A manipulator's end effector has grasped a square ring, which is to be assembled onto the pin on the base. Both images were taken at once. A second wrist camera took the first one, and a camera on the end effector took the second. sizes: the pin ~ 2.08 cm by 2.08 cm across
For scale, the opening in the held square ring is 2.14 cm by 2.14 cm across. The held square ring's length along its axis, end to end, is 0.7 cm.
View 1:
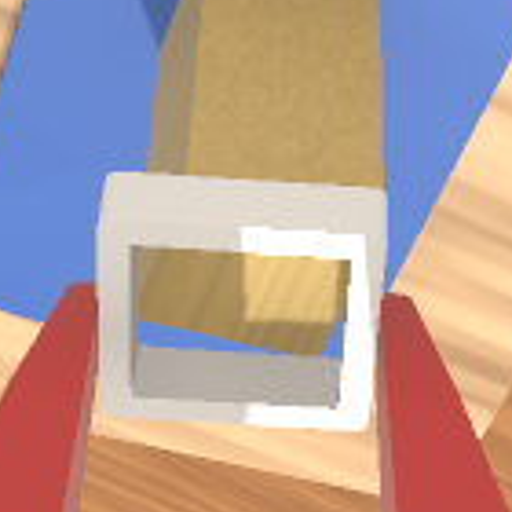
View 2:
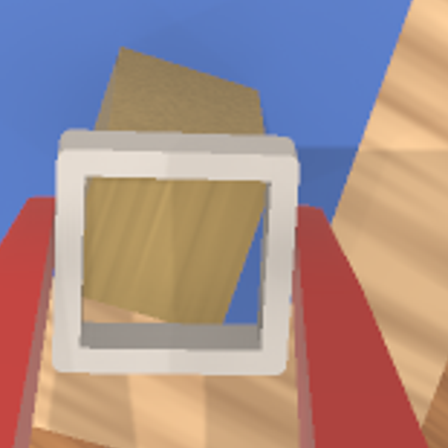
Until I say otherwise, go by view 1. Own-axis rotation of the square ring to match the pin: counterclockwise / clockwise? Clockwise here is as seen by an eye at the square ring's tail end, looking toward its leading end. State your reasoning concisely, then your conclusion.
Across its leading end, its midline runs from (106, 271) to (377, 287)
Matched to the pin, that would run from (111, 244) to (370, 313)
So it's rolled about 16° counterclockwise
Answer: clockwise
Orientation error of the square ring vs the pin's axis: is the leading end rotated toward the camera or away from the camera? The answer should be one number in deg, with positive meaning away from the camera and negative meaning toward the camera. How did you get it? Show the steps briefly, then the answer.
Leading end at (243, 279)
10 mm back along its center line: (236, 349)
If it were straight, that would be at (238, 352)
The difference has a component of 2.6 px toward the camera
At about 6.77 px/mm, that's 2.6 / 6.77 = 0.4 mm
Its tail end leans asin(0.4 / 10) = 2° that way, so its leading end points away from the camera
Answer: 2
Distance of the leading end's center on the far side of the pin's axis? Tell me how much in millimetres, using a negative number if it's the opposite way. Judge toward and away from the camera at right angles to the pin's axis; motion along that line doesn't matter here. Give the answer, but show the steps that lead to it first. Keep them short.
View 1: leading end at (243, 279), pin at (254, 274)
View 2: leading end at (173, 241), pin at (164, 236)
Let g be the gap along the axis, d the offset away from view 1's camera, and s the offset to the right in view 1
s ≈ -1.2 mm
In view 1 it looks 0.5 mm out along the axis: 0.72 g + 0.69 d = 0.5
In view 2 it looks 0.6 mm out along the axis: 0.34 g - 0.94 d - 0.01 s = 0.6
Solving: g = 1.0 mm, d = -0.3 mm
Answer: -0.3
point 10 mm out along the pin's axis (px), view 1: (251, 347)
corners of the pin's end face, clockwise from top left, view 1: (186, 181), (384, 231), (317, 360), (130, 317)
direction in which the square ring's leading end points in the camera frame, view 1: [-0.01, -0.64, 0.77]
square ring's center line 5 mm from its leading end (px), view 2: (174, 257)
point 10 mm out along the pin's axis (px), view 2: (162, 265)
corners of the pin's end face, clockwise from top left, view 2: (107, 132), (272, 183), (218, 336), (55, 289)
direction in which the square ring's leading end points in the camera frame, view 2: [-0.11, -0.29, 0.95]
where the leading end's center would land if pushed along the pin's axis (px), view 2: (173, 238)
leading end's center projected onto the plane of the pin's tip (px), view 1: (243, 272)
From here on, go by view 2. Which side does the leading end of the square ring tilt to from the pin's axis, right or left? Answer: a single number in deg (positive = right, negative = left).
-1
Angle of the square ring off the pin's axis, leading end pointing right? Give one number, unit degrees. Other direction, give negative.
-1
